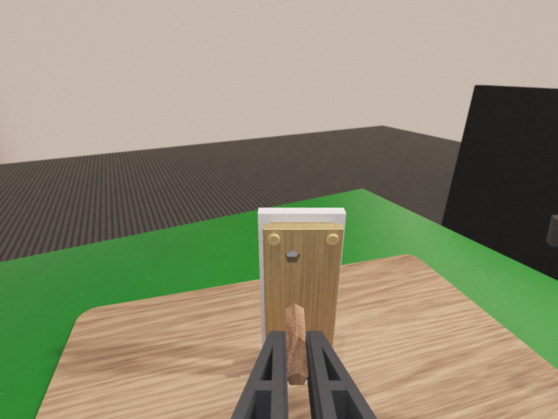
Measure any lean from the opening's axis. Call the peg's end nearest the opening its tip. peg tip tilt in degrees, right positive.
2
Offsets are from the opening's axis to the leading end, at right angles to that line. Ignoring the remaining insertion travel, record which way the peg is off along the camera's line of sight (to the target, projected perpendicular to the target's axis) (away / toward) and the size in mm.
Away, 5 mm
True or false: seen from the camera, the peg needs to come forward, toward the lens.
True
